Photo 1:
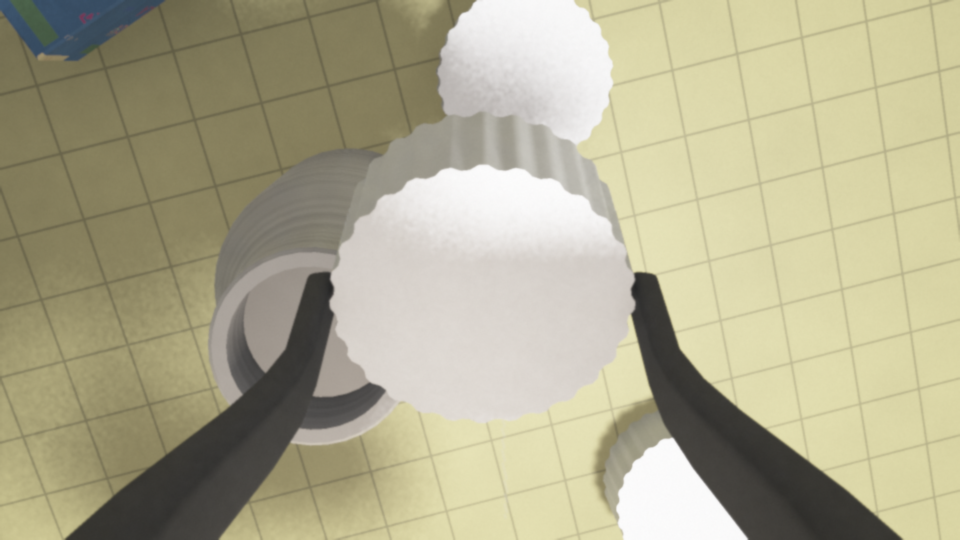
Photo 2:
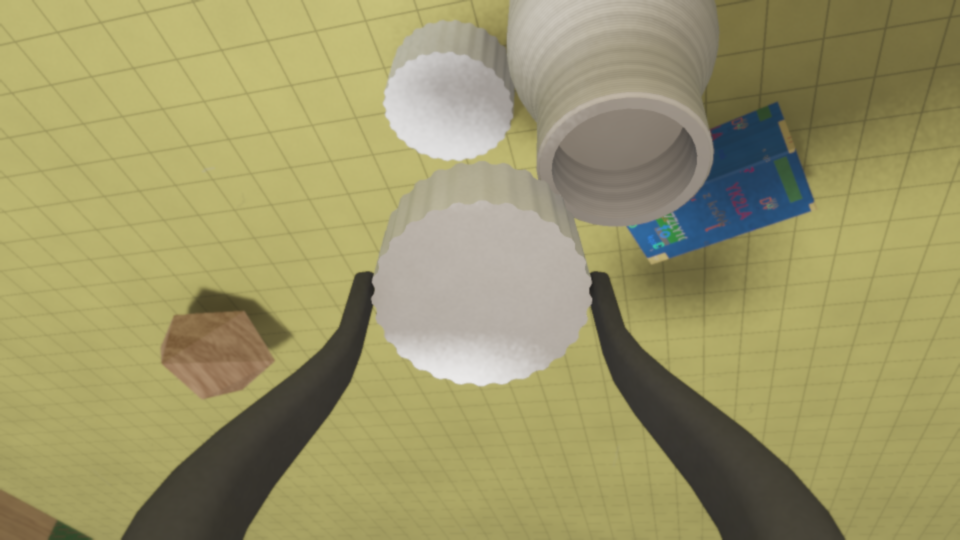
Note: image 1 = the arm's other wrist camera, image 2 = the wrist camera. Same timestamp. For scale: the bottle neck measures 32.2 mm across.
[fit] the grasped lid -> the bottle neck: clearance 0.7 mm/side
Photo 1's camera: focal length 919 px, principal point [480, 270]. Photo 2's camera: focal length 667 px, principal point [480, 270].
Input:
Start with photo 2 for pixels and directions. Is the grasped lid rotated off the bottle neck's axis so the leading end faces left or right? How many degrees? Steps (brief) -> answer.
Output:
Leading end at [481, 252]
10 mm back along its center line: [481, 279]
If it were straight, that would be at [478, 291]
The difference has a component of 4.7 px right
At about 5.23 px/mm, that's 4.7 / 5.23 = 0.9 mm
Its tail end leans asin(0.9 / 10) = 5° that way, so its leading end points left
Final answer: 5° left

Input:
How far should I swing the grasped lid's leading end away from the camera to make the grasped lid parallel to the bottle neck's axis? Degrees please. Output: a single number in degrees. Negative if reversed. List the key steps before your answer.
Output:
If it were straight, the grasped lid would be seen about 48° from end-on
It's seen about 29° from end-on
Its tail end leans 48 - 29 = 19° towards the camera, so its leading end points away from the camera
Final answer: -19

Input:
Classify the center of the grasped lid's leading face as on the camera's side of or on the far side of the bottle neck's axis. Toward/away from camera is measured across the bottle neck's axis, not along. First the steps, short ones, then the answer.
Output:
Photo 2: leading end at [481, 252], bottle neck at [623, 168]
Photo 1: leading end at [482, 239], bottle neck at [312, 349]
Let g be the gap along the axis, d the offset away from photo 2's camera, and s the offset to the right in photo 2
s ≈ -27.2 mm
In photo 2 it looks 13.0 mm out along the axis: 0.66 g + 0.74 d + 0.12 s = 13.0
In photo 1 it looks -22.9 mm out along the axis: 0.32 g - 0.86 d + 0.41 s = -22.9
Solving: g = 6.6 mm, d = 16.1 mm
Final answer: far side
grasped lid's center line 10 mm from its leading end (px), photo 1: [482, 275]
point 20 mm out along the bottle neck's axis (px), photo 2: [631, 247]
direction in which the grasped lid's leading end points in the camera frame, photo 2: [0.00, -0.51, 0.86]
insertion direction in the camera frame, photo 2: [0.07, -0.76, 0.65]
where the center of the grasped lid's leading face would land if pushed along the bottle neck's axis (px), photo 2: [483, 229]
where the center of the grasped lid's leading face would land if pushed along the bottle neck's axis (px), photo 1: [479, 231]

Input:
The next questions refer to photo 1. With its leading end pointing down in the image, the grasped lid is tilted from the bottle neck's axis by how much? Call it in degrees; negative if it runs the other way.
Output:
-18

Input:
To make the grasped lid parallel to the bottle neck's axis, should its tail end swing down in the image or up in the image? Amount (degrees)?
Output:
18° up
